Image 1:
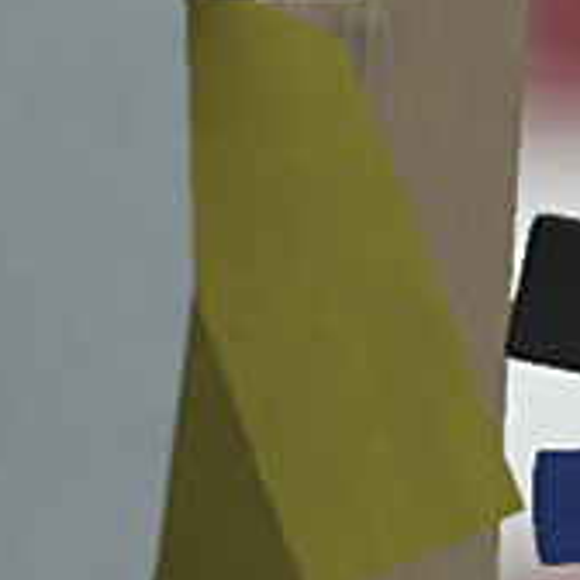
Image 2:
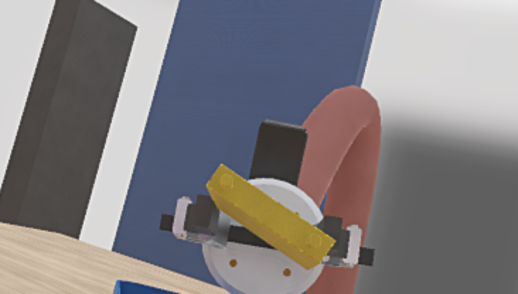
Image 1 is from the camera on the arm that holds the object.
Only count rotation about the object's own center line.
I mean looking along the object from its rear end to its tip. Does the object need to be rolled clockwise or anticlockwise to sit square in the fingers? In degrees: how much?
25 deg clockwise

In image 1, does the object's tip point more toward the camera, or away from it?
Away
